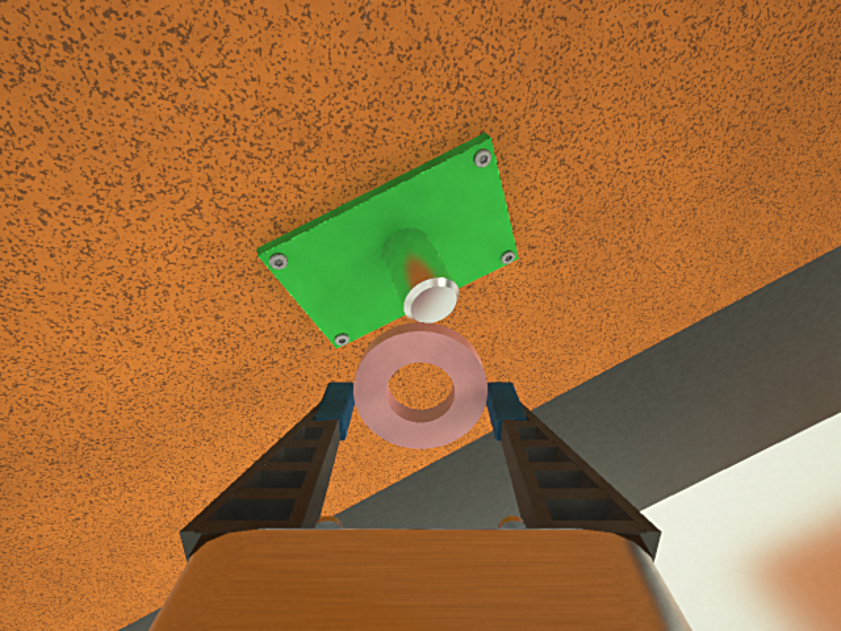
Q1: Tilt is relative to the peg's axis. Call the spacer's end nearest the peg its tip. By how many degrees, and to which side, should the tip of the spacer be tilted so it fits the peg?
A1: 9° to the left
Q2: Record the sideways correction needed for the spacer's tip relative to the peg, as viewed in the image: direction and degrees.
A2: Left, 9°
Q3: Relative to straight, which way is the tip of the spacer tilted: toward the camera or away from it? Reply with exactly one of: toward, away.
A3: away
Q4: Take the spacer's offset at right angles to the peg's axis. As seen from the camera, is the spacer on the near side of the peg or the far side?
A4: far
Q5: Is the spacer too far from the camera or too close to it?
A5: Too far from the camera, by 14 mm.
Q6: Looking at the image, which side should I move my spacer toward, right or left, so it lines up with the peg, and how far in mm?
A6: Right, 16 mm
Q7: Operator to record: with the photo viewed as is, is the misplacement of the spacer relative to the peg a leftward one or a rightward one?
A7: Leftward
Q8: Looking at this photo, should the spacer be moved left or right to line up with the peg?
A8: It should be moved right.
